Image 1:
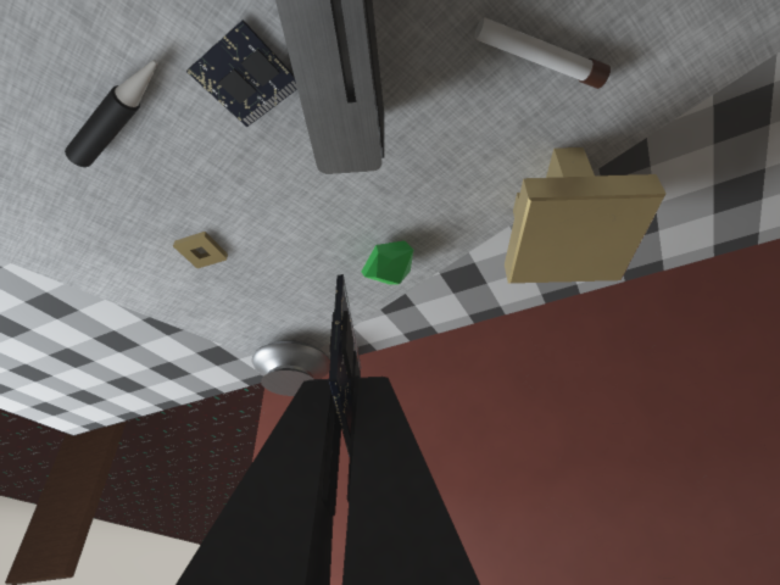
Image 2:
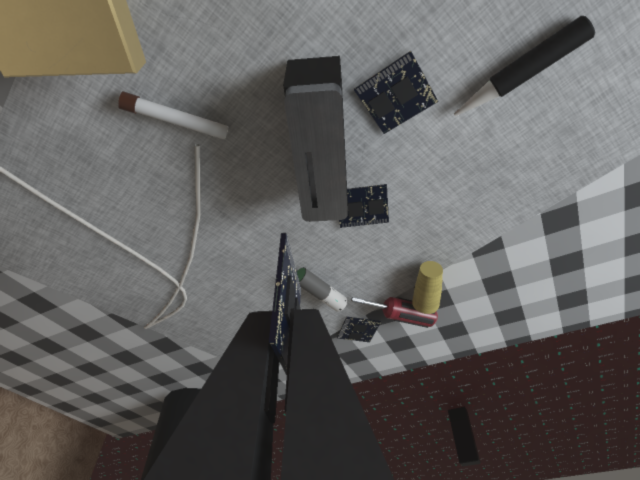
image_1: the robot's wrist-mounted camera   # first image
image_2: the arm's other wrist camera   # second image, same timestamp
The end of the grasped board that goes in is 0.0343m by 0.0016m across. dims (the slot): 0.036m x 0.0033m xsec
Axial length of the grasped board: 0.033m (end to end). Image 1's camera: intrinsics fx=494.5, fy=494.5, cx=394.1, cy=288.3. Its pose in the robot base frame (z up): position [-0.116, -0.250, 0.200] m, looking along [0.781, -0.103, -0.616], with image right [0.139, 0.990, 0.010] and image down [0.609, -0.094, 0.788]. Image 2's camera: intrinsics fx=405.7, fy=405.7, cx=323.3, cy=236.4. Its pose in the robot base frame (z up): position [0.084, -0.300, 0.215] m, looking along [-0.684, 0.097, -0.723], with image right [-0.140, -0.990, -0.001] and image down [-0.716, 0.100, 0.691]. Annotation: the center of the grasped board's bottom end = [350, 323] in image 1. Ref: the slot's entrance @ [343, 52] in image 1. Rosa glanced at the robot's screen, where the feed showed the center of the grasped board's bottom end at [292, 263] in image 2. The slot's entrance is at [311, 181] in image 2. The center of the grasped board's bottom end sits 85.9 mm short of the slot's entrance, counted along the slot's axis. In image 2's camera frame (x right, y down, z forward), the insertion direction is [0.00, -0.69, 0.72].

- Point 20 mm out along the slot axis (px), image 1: [340, 85]
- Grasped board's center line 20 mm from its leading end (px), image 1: [347, 383]
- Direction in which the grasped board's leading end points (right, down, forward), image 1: [-0.04, -0.65, 0.76]
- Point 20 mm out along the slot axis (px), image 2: [310, 205]
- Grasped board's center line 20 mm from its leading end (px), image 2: [287, 321]
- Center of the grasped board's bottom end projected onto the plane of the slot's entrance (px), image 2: [302, 129]
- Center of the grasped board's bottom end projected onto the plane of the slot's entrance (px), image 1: [360, 132]
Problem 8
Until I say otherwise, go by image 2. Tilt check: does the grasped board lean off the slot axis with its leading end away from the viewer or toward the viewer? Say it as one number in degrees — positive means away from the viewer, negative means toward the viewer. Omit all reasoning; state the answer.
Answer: -11
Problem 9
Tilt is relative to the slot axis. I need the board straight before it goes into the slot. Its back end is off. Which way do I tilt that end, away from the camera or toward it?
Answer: Toward the camera.
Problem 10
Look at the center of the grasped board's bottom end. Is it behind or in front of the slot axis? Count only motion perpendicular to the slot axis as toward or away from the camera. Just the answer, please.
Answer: In front
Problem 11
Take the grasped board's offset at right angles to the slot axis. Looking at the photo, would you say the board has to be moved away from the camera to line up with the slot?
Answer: Yes
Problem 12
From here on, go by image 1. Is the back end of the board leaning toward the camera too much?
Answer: Yes
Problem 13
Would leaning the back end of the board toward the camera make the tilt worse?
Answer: Yes
